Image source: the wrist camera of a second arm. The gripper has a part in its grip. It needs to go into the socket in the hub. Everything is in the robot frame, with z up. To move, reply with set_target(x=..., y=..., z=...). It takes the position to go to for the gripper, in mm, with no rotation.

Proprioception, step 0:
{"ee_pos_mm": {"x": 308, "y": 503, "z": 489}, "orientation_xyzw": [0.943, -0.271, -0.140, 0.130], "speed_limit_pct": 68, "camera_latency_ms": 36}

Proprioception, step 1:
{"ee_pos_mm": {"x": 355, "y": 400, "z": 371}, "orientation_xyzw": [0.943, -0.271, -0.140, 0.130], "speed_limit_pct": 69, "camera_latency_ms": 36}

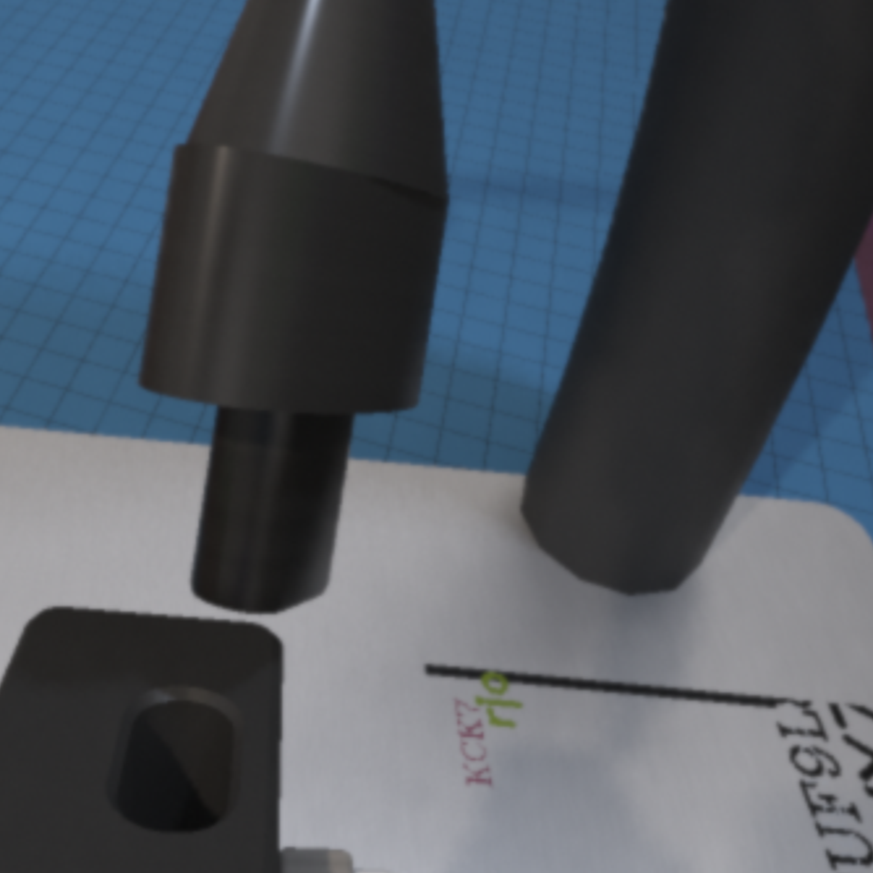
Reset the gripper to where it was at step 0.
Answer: set_target(x=308, y=503, z=489)
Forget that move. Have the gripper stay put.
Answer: set_target(x=355, y=400, z=371)
